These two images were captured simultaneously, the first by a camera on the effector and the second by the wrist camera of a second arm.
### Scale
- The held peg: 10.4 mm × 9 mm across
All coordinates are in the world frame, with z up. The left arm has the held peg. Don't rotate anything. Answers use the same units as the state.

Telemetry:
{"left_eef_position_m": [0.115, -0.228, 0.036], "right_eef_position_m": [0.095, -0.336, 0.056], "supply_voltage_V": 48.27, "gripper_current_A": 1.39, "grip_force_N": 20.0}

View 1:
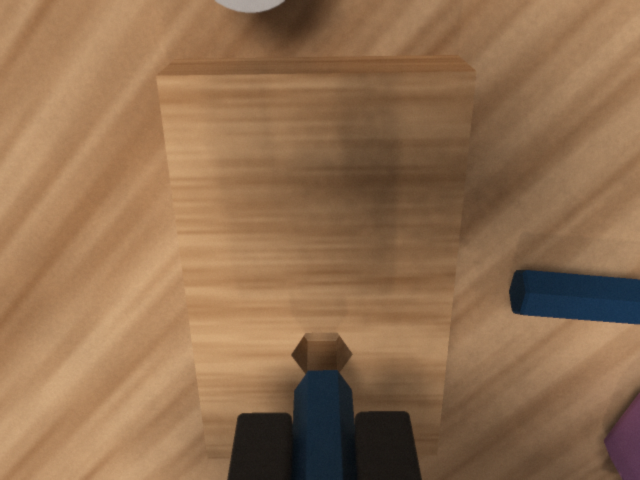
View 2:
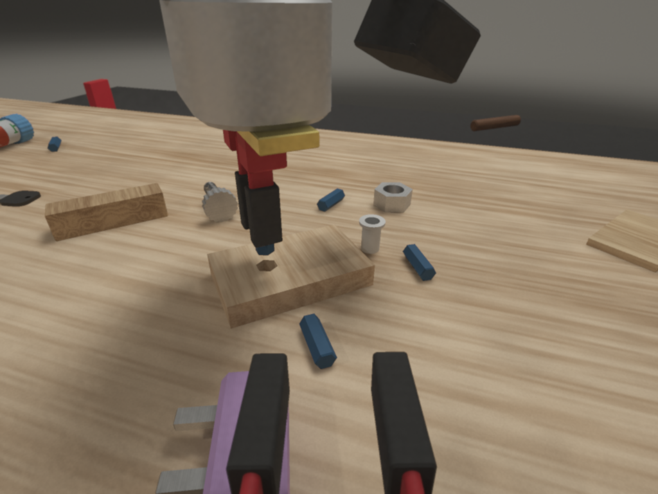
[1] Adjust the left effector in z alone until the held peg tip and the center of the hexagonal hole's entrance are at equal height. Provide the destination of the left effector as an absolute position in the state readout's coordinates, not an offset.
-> [0.115, -0.228, 0.027]
